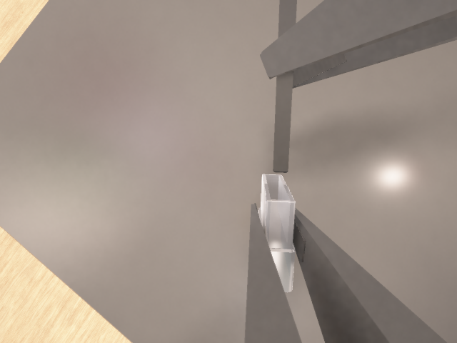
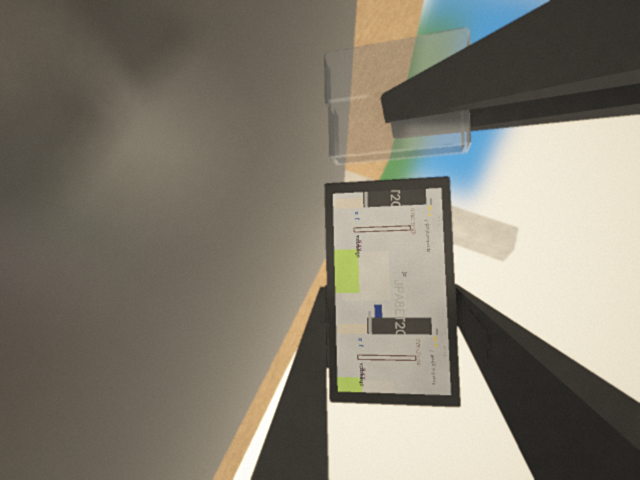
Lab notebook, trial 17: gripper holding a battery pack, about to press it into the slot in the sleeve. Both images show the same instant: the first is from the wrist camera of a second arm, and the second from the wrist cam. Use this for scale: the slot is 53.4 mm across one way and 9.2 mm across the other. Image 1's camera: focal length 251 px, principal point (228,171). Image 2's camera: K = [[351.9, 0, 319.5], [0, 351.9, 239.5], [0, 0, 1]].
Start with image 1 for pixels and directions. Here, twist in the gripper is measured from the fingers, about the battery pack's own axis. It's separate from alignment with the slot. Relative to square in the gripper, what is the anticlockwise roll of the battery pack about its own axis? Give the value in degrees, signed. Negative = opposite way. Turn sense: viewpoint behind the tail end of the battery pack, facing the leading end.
8

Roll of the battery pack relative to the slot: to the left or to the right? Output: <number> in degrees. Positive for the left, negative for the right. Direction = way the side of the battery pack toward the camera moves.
7

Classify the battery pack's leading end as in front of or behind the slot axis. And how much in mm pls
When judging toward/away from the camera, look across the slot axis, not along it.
behind, 5.5 mm

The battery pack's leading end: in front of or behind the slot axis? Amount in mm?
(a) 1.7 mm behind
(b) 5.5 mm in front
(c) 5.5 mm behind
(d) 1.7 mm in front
c

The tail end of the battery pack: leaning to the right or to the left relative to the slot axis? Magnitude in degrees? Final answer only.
left, 1 degree

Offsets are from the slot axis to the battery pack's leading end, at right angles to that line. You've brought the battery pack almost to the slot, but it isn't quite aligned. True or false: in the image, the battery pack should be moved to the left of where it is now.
True
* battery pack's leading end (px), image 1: (280,163)
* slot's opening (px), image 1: (275,185)
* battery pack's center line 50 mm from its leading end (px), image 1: (284,73)
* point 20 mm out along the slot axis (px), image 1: (277,150)
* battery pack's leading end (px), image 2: (385,181)
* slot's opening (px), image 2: (397,155)
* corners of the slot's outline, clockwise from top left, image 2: (334,157), (464,144), (462,152), (339,163)
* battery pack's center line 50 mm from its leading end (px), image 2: (389,299)
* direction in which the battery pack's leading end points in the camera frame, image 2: [-0.02, -1.00, 0.07]
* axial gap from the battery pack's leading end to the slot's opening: 11.8 mm
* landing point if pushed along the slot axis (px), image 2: (384,154)
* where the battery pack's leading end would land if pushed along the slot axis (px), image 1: (279,183)

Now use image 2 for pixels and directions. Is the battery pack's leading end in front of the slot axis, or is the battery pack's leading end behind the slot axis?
in front

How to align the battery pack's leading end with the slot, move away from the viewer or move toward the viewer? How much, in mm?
away, 2.5 mm
